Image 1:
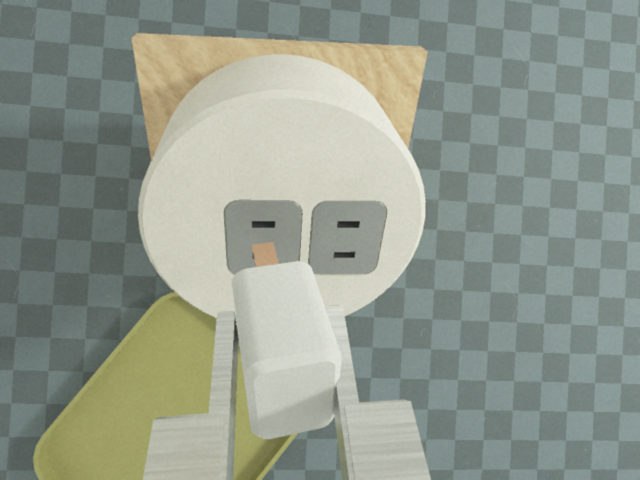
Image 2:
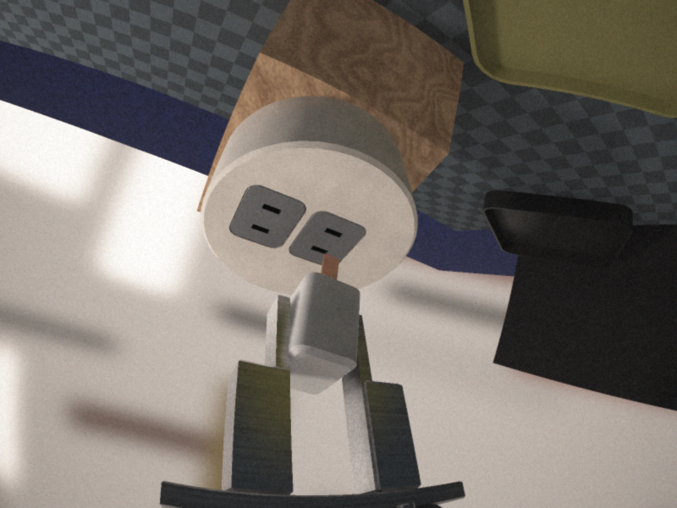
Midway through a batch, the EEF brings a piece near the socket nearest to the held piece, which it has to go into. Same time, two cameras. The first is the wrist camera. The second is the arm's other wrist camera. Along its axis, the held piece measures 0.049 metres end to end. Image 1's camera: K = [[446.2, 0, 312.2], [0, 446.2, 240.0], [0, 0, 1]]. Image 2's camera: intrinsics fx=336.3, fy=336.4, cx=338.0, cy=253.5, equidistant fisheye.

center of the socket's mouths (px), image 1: (263, 240)
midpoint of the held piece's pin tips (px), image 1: (263, 260)
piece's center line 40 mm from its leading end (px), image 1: (287, 368)
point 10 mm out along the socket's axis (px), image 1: (263, 259)
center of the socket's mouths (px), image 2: (326, 241)
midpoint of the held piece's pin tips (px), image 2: (324, 266)
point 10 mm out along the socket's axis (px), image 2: (326, 259)
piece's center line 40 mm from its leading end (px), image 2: (312, 351)
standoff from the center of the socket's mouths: 0.012 m
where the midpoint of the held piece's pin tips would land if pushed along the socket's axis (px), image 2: (324, 243)
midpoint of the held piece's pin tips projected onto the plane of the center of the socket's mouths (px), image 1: (263, 237)
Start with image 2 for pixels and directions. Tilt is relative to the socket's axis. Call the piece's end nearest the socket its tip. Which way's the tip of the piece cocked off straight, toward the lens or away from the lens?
Away
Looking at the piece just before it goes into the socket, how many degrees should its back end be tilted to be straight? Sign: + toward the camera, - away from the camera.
-6°
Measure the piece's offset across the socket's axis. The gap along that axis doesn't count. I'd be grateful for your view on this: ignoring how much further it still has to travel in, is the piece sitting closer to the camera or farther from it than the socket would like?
farther
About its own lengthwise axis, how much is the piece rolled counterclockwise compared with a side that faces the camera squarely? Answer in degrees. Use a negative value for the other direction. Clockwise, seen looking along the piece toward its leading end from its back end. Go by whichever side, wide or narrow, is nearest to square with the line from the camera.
-20
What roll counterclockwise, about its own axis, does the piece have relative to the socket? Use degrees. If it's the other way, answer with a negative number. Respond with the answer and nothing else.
3
